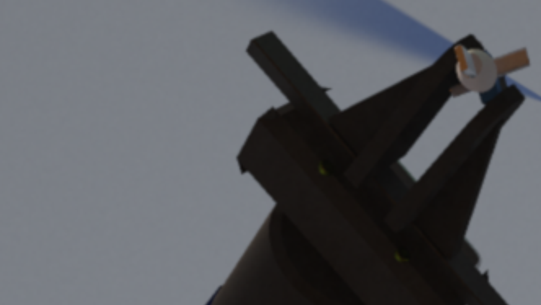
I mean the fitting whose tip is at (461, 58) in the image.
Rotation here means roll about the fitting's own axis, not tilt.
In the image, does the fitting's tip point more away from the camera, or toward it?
Toward
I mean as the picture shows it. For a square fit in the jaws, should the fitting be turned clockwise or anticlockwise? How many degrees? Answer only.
25 degrees anticlockwise
